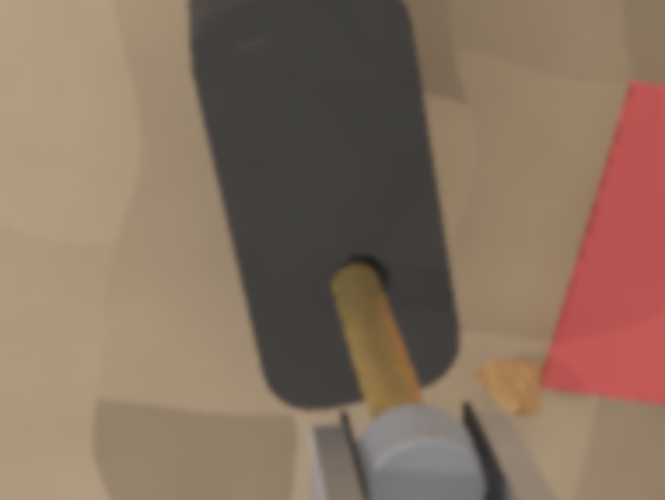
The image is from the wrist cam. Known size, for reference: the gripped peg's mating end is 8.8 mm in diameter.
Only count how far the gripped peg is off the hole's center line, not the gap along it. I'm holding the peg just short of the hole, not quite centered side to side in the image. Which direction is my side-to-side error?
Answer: Leftward.
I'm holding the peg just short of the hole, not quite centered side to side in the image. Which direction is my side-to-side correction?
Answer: Rightward.
